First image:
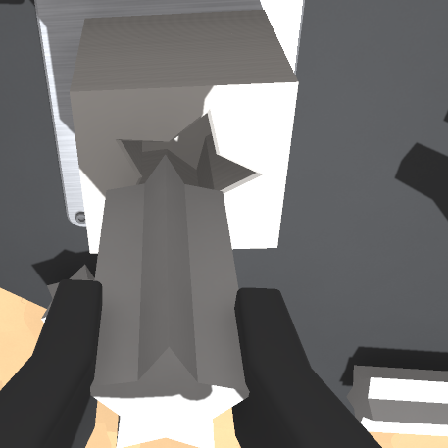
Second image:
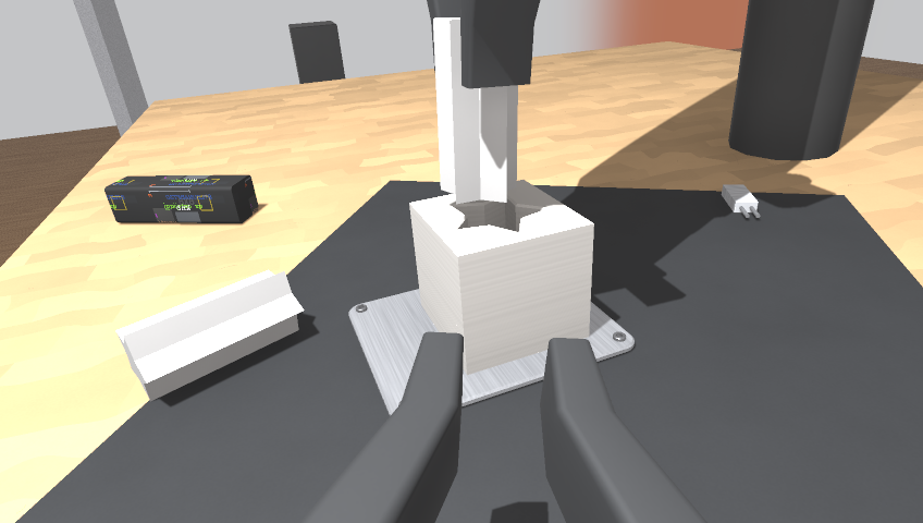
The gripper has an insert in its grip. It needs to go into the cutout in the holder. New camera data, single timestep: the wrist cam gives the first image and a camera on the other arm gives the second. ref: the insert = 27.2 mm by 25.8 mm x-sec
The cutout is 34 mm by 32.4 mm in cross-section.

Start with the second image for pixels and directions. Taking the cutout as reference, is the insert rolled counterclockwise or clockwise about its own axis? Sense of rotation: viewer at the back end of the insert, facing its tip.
Counterclockwise
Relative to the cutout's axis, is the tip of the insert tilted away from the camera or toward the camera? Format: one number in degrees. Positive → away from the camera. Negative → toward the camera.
-2.3
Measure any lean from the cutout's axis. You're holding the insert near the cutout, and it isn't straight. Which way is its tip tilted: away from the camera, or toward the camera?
toward
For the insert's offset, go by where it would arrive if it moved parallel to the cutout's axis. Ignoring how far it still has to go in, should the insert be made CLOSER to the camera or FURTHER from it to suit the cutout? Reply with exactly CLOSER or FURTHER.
CLOSER
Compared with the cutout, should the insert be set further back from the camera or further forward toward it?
Further forward
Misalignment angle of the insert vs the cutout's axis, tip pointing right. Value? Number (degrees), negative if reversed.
-2.2
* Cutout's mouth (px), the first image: [182, 177]
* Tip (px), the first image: [164, 206]
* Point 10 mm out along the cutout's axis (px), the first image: [185, 202]
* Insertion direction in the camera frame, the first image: [0.02, -0.61, 0.80]
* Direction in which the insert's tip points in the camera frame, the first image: [0.04, -0.56, 0.82]
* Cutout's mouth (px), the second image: [495, 212]
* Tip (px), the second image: [479, 192]
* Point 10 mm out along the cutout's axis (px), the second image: [494, 185]
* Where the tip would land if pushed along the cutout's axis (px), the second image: [480, 209]
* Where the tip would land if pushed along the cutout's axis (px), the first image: [163, 189]
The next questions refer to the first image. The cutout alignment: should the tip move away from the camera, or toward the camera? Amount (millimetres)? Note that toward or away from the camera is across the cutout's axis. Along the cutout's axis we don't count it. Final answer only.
Toward, 3.4 mm
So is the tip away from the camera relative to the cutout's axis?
Yes
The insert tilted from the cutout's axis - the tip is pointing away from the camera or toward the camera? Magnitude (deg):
Away, 3.0°
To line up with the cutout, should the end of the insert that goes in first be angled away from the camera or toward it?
toward
